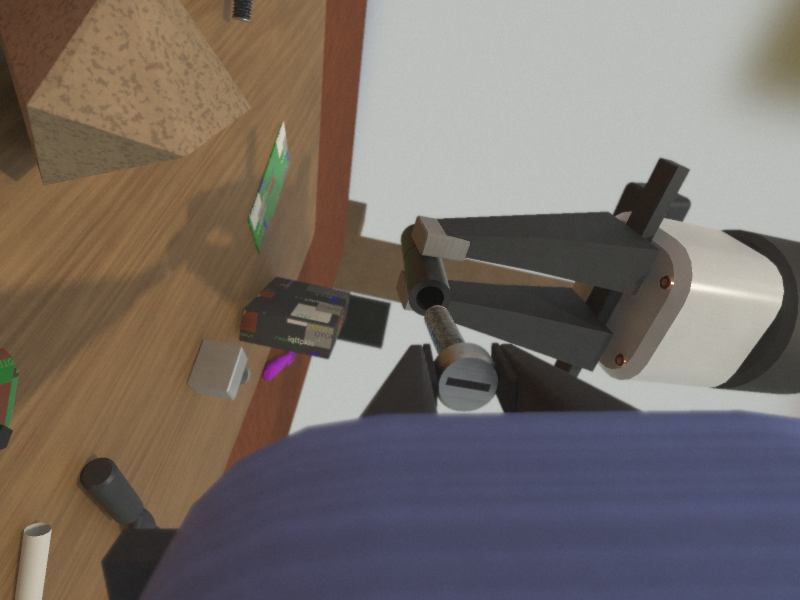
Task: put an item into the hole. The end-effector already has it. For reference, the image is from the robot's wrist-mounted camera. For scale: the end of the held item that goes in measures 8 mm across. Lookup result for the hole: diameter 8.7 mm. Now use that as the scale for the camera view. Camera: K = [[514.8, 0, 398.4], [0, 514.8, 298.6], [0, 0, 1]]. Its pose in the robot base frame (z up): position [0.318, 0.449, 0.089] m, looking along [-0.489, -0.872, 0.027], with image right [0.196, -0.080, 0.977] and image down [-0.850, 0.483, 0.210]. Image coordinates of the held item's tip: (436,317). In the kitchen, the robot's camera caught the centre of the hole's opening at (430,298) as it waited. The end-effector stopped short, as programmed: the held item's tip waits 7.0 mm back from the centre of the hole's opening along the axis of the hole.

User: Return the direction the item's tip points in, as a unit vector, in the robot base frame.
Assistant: [-0.19, -0.97, -0.15]
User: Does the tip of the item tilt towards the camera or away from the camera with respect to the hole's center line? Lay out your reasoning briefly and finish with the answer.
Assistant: If it were straight, the item would be seen about 33° from end-on
It's seen about 24° from end-on
Its tail end leans 33 - 24 = 9° towards the camera, so its tip points away from the camera
So: Away
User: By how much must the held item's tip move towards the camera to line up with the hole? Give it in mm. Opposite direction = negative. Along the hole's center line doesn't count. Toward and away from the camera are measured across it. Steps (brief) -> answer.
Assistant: Tip at (436,317), hole at (430,298)
Gap along the axis ≈ 7.0 mm
Pushed straight in, it lands at (434,304)
Its miss has a component of 7.1 px away from the camera
Scale that way ≈ 2.75 px/mm
Offset = 7.1 / 2.75 = 2.6 mm
So: 2.6
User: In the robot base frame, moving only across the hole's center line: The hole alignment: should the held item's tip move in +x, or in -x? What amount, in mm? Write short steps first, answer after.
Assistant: Move right ≈ -0.8 mm, along [0.40, -0.12, 0.91]
Move away from the camera ≈ -2.6 mm, along [-0.92, -0.05, 0.39]
x: -0.8 × 0.4 + -2.6 × -0.92 = 2.1 mm
So: 2.1 mm +x
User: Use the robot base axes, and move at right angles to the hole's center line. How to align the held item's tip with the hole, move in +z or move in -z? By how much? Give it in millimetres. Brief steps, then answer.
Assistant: Move right ≈ -0.8 mm, along [0.40, -0.12, 0.91]
Move away from the camera ≈ -2.6 mm, along [-0.92, -0.05, 0.39]
z: -0.8 × 0.91 + -2.6 × 0.39 = -1.7 mm
So: 1.7 mm -z
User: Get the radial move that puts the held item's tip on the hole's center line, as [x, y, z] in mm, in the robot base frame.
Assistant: [2.0, 0.2, -1.8]
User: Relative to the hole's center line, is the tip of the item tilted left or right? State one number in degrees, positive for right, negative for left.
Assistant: -5
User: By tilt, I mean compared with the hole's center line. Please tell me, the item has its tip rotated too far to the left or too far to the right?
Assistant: Too far to the left.
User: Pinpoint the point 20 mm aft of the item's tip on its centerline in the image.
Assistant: (450,345)
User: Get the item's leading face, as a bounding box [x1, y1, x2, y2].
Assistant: [424, 305, 449, 328]
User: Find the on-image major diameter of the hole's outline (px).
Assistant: 28
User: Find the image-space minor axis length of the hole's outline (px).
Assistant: 24
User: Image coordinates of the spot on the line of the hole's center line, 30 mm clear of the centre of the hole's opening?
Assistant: (442,357)
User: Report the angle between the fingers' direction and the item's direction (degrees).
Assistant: 7
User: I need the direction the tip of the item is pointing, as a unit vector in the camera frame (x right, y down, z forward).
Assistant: [-0.11, -0.34, 0.93]
